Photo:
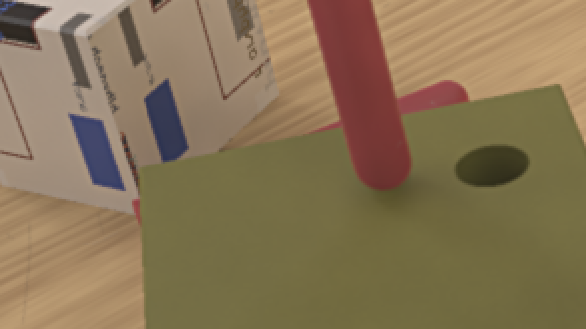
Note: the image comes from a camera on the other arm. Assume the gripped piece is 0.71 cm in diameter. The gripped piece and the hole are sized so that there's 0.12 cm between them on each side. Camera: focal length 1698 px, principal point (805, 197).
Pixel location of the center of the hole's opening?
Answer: (492, 165)
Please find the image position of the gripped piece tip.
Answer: (388, 185)
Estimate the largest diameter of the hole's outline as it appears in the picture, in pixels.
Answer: 76 px
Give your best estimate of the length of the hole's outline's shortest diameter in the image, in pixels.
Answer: 42 px
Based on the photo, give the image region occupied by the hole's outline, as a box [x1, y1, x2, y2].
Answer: [454, 144, 529, 187]
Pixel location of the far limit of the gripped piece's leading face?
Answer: (387, 178)
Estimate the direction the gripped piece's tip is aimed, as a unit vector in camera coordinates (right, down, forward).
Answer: [0.07, 0.81, 0.59]
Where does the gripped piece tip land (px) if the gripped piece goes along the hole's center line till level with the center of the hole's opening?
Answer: (388, 186)
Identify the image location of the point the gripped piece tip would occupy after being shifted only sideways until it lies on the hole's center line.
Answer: (492, 164)
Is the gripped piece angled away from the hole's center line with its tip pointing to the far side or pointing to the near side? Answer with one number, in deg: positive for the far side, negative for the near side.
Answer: -1.4
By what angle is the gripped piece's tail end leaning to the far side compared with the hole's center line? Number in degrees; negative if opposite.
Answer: +1.4
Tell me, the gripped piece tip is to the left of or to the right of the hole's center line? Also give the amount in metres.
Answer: left, 0.0130 m
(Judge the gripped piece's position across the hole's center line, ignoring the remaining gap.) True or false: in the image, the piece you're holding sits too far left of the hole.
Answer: True
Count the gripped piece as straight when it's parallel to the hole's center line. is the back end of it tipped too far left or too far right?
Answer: left
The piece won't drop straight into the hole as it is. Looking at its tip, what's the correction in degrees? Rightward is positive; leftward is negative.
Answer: -2.2°
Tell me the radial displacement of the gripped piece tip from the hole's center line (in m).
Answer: 0.0130 m
